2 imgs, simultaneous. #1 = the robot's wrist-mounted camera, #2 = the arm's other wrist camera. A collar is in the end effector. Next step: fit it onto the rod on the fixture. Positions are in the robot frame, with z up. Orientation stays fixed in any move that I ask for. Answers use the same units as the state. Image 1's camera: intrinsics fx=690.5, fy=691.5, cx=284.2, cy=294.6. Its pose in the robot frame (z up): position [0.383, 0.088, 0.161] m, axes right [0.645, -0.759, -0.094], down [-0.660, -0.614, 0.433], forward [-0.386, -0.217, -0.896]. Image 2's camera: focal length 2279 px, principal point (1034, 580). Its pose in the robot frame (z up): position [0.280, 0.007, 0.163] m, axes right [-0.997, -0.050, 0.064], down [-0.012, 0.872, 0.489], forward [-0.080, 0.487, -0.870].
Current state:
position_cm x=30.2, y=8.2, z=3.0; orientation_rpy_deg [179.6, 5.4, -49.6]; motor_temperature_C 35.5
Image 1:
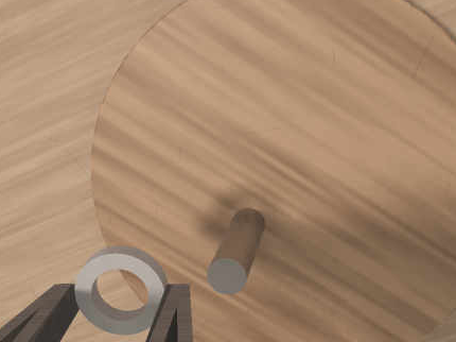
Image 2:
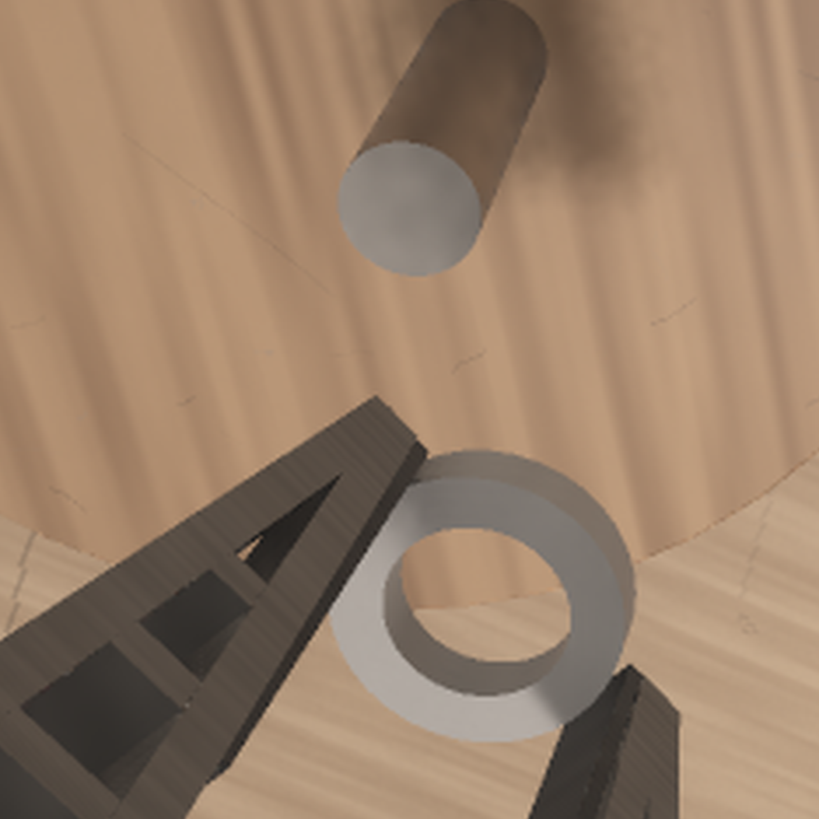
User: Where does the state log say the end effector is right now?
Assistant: x=30.2, y=8.2, z=3.0
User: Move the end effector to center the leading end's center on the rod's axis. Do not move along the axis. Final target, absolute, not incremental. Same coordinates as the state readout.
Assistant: x=30.9, y=6.4, z=3.0
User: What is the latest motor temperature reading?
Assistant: 35.5 C
